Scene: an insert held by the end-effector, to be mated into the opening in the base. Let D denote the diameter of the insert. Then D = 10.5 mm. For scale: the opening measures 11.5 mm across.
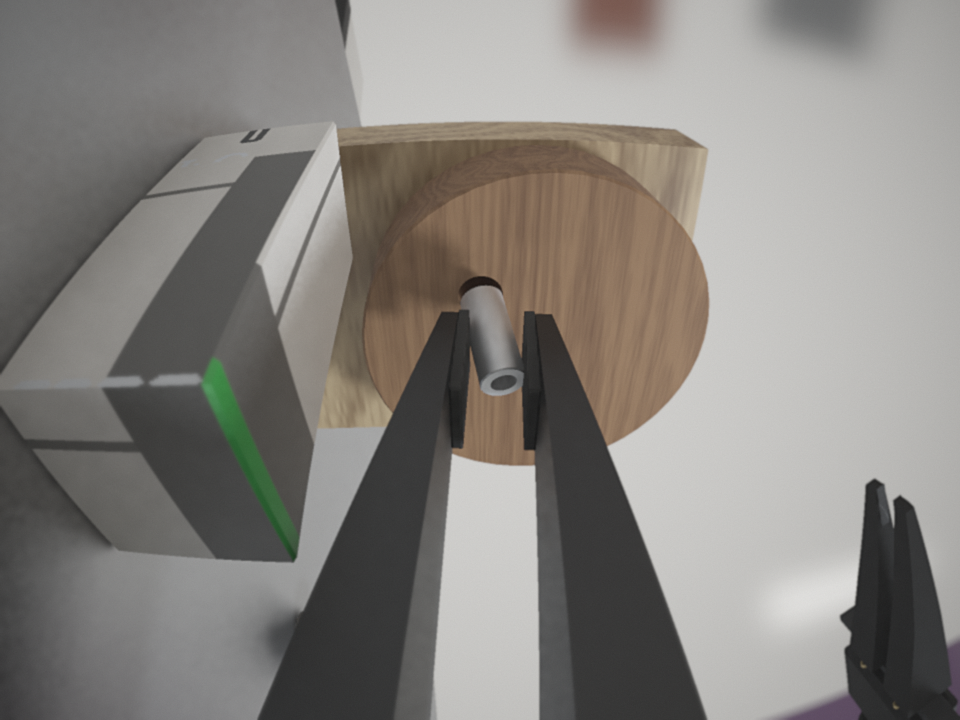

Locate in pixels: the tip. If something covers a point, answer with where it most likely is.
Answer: [481, 300]
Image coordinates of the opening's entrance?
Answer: [480, 296]
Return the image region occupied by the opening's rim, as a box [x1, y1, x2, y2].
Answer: [457, 276, 503, 315]
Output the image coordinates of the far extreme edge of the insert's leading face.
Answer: [482, 314]
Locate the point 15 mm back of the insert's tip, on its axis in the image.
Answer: [494, 348]
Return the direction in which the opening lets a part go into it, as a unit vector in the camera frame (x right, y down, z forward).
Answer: [-0.07, -0.60, 0.80]
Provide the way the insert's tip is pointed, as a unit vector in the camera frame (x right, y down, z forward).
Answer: [-0.20, -0.79, 0.58]
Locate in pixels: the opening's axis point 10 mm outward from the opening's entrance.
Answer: [483, 317]
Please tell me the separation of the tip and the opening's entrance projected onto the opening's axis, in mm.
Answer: 3.9
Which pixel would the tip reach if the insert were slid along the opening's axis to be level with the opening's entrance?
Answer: [480, 293]
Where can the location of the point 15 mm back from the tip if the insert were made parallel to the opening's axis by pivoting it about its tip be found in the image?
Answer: [486, 335]
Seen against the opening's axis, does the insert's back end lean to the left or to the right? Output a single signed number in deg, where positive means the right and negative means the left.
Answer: 5
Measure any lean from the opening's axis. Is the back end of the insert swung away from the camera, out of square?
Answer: Yes
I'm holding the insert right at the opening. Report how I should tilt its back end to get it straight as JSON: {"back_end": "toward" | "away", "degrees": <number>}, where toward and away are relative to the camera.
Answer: {"back_end": "toward", "degrees": 18}
